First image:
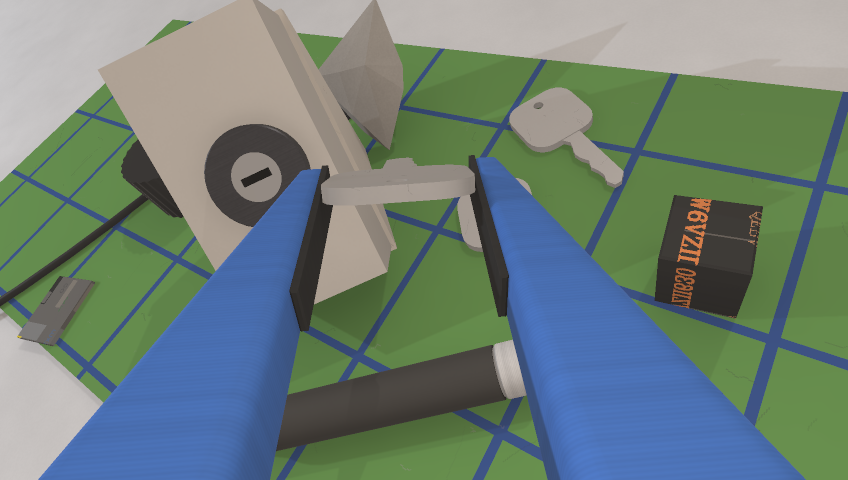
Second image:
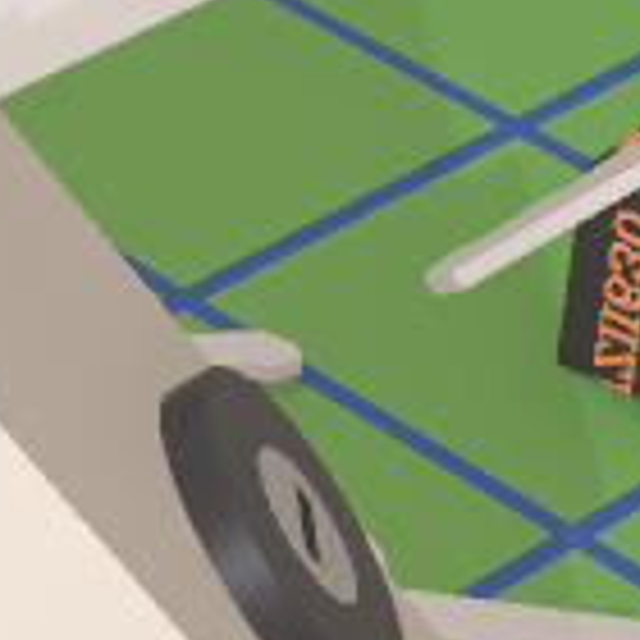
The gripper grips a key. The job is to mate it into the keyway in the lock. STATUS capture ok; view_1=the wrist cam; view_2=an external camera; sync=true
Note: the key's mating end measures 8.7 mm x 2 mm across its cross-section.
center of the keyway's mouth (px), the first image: [256, 177]
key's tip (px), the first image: [403, 161]
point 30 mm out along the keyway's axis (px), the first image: [219, 193]
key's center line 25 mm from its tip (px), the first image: [401, 171]
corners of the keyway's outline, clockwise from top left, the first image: [240, 180], [268, 166], [272, 174], [244, 187]
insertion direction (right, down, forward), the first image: [-0.03, -0.24, 0.97]
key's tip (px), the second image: [432, 283]
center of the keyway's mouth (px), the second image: [307, 525]
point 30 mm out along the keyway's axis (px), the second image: [620, 346]
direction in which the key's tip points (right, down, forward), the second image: [-0.81, 0.50, 0.30]
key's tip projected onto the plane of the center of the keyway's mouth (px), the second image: [339, 337]
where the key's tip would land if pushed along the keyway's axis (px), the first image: [404, 158]

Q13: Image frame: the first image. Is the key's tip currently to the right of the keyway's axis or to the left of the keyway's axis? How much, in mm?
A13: 44 mm right

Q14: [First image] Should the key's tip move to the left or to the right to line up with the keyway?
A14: left

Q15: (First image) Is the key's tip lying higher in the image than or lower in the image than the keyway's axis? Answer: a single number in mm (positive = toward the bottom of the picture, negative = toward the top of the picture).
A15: -5

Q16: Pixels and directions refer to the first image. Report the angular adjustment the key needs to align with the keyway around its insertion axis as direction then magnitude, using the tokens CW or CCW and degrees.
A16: CCW 21

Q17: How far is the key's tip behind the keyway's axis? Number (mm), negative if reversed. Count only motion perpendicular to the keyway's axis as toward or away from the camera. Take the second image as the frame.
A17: 42

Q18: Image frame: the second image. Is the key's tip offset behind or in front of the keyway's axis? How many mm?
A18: 42 mm behind
